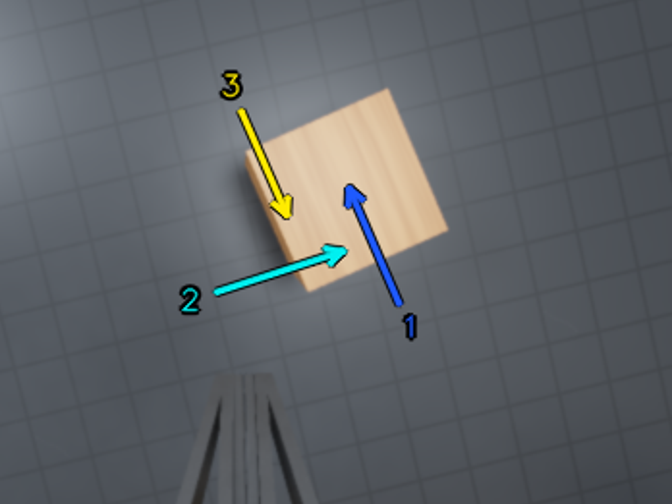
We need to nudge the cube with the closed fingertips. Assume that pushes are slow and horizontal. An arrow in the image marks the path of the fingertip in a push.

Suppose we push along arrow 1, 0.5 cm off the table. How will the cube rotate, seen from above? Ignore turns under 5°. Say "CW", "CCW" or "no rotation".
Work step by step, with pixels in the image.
The push goes from (399, 303) to (349, 188).
In the image, it goes mostly up.
The center of mass is at (334, 193). Projected to the push's height, it's at (325, 194).
The push's line passes right of the center of mass.
Pushing up, right of the center of mass, turns it counterclockwise.
Answer: CCW
